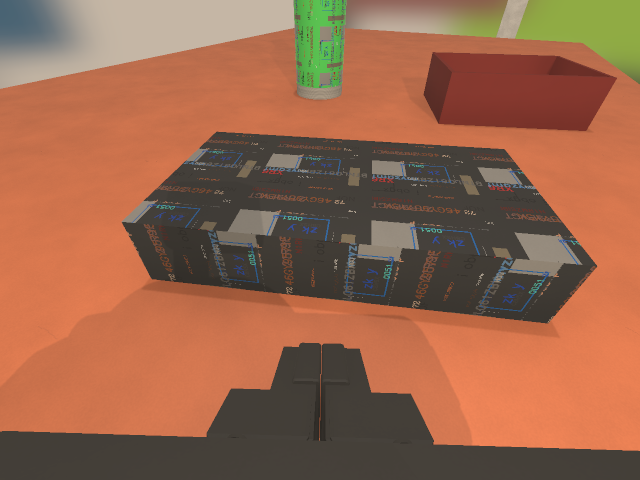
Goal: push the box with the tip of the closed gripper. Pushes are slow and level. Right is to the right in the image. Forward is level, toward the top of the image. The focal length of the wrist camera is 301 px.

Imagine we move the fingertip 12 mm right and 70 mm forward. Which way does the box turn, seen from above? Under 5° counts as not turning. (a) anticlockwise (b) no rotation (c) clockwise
b

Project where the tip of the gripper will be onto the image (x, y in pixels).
(342, 250)

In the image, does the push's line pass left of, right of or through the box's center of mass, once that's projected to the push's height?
Through it

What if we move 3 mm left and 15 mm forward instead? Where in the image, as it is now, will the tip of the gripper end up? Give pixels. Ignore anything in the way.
(313, 338)

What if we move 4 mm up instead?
(321, 367)
